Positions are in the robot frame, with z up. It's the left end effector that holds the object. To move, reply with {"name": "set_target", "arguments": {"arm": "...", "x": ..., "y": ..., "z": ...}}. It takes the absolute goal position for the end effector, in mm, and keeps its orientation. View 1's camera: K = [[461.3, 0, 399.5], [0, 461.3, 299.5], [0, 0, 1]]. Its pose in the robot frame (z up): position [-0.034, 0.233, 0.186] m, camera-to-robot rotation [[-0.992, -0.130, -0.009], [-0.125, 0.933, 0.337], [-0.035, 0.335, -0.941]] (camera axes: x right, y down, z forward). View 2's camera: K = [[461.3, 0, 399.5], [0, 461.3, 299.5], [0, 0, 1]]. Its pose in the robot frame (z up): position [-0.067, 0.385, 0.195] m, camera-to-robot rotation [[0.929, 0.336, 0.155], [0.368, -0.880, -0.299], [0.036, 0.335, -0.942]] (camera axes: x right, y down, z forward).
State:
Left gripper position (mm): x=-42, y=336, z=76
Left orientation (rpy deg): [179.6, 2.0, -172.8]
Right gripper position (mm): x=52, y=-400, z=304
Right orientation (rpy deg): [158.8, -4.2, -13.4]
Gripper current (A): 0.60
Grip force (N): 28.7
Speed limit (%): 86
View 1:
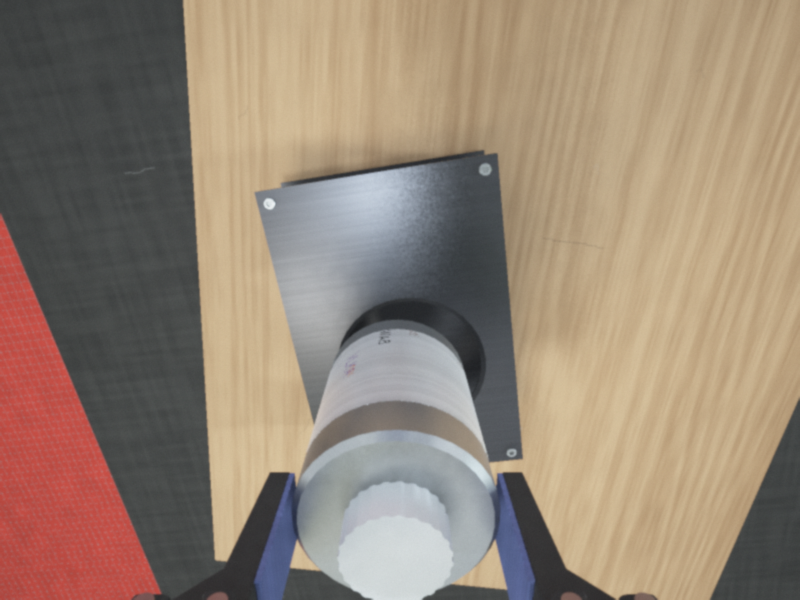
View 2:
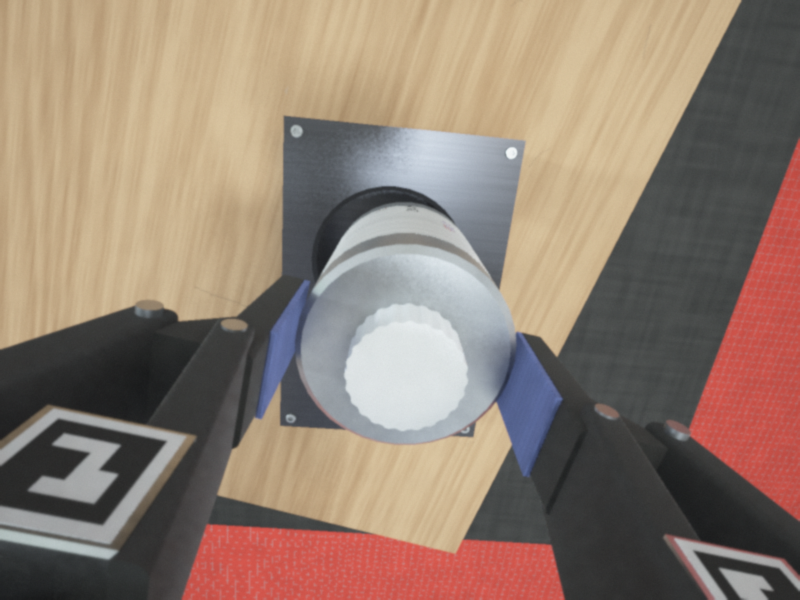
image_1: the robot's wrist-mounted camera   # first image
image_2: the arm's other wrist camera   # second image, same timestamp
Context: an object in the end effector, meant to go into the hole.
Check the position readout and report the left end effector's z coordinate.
76

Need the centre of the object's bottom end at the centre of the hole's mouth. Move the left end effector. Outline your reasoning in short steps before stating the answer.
Now at x=-42, y=336, z=76
Move by x=-6, y=-2, z=-9
x: -42 - 6 = -48
y: 336 - 2 = 334
z: 76 - 9 = 67
Final answer: {"name": "set_target", "arguments": {"arm": "left", "x": -48, "y": 334, "z": 67}}

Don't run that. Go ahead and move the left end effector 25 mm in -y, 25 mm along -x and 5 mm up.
{"name": "set_target", "arguments": {"arm": "left", "x": -67, "y": 311, "z": 81}}
